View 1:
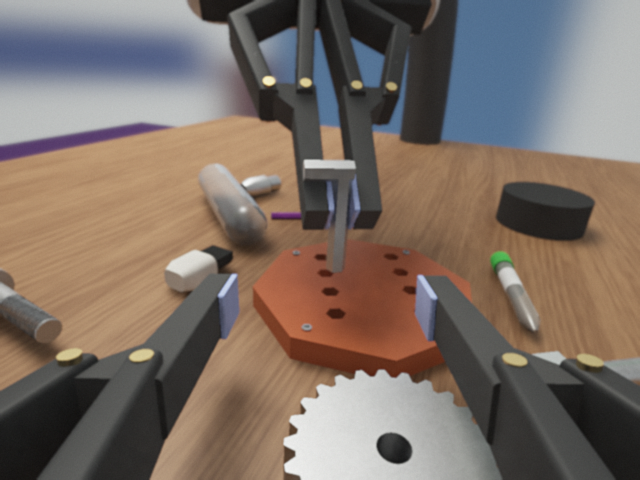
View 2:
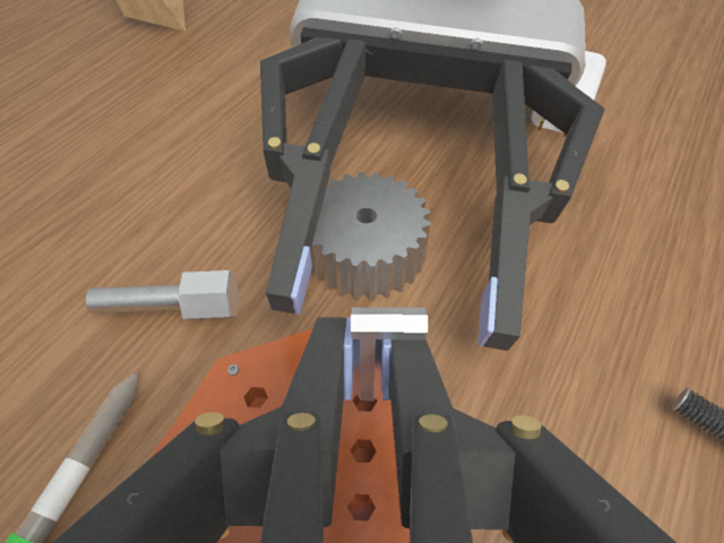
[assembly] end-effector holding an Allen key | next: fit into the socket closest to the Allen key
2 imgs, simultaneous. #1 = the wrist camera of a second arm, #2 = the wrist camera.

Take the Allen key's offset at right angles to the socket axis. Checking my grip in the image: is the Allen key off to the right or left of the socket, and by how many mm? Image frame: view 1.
Left, 2 mm
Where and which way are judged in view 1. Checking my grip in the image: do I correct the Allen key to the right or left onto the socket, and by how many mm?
Right, 2 mm
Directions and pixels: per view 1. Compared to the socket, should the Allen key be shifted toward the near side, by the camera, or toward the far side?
Toward the near side, 4 mm.
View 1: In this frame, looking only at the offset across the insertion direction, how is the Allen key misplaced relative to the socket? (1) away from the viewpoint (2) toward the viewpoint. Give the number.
1
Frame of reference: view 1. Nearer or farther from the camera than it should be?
farther
